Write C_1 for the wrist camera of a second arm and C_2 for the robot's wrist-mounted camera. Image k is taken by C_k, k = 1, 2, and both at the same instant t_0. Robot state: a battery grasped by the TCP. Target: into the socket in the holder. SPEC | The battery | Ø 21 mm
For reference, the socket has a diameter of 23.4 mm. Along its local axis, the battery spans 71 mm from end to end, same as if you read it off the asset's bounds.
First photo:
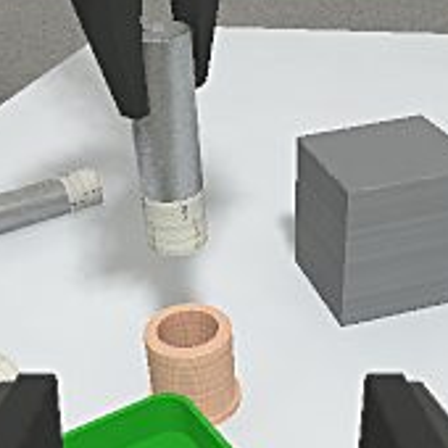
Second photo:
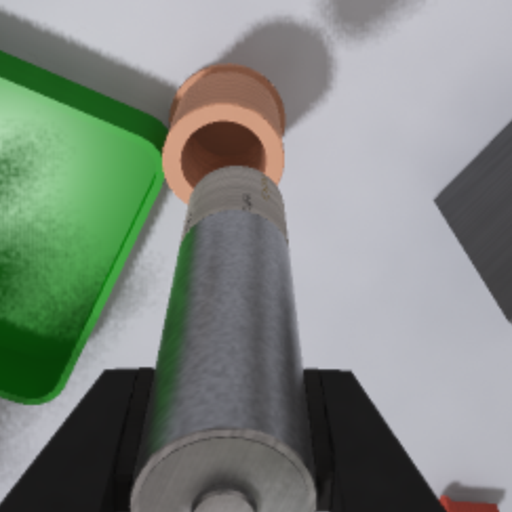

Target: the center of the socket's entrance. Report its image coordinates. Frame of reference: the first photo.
[187, 328]

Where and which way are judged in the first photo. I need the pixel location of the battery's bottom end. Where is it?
[177, 241]

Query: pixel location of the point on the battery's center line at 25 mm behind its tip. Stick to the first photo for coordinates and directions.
[170, 174]

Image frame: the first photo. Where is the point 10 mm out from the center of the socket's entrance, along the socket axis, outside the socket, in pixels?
[185, 306]

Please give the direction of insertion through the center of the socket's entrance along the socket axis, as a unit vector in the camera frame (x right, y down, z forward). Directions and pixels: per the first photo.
[0.07, 0.77, 0.64]

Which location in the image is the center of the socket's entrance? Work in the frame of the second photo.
[223, 161]

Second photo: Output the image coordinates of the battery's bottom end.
[236, 209]

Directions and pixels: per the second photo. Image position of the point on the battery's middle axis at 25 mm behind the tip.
[233, 275]

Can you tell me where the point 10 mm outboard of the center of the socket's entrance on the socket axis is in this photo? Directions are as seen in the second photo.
[222, 176]

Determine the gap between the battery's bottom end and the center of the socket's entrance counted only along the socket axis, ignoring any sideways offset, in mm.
34.3

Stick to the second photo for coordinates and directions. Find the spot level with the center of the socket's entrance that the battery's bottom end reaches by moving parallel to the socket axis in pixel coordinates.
[238, 149]

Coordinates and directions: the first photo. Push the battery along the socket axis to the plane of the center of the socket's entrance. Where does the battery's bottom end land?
[186, 320]

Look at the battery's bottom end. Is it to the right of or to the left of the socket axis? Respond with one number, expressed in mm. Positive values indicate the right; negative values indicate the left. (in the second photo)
+3.8

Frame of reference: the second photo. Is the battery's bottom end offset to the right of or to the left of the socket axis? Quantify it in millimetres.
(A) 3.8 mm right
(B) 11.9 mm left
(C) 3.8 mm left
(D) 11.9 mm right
A

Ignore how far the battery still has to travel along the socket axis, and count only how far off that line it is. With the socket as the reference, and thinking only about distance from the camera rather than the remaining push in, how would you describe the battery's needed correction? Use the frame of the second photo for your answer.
Further from the camera

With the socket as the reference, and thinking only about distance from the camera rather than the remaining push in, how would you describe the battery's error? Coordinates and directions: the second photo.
Closer to the camera than the target

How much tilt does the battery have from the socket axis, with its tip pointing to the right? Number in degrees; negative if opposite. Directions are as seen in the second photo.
0

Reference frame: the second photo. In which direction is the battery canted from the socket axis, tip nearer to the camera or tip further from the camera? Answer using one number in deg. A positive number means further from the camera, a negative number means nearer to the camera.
0

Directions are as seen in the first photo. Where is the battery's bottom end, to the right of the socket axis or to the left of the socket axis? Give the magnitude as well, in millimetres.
0.0 mm
